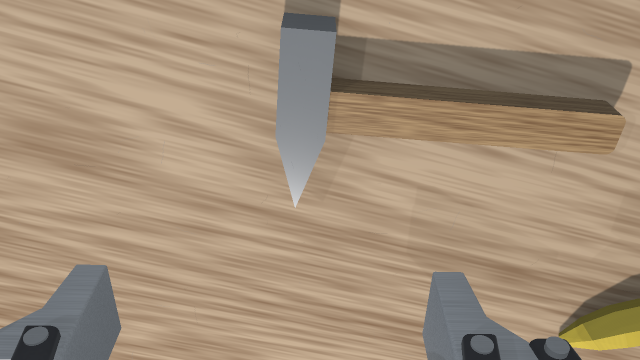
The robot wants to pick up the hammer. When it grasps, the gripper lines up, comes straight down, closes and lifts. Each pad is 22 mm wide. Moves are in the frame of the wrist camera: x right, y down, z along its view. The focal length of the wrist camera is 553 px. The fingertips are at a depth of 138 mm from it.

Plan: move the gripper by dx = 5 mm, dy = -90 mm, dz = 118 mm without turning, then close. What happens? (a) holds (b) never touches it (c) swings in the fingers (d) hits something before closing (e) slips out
a
